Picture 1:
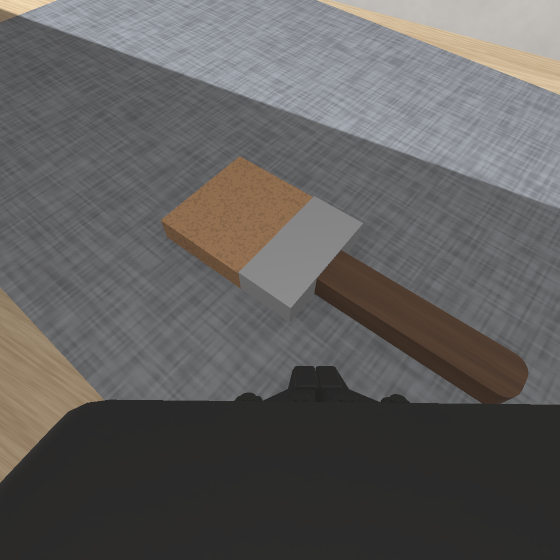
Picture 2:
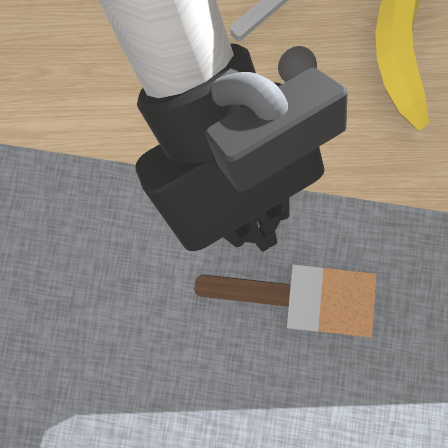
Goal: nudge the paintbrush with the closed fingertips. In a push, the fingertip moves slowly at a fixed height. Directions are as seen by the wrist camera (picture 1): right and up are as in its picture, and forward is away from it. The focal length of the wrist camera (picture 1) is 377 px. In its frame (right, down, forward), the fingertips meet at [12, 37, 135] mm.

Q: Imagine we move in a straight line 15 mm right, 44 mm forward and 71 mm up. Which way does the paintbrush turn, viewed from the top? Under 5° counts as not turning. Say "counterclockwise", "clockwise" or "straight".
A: counterclockwise

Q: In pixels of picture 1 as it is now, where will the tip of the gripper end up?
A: [338, 208]

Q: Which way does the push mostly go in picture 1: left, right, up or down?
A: up

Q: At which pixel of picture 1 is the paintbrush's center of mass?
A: [308, 259]

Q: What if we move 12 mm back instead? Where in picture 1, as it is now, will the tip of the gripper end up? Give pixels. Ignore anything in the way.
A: [317, 394]

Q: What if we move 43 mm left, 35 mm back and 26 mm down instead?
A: [164, 518]

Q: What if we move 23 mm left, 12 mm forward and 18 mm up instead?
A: [251, 329]

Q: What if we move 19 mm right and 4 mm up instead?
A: [367, 373]

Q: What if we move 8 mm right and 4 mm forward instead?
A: [334, 381]

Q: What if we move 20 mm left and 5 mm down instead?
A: [258, 397]
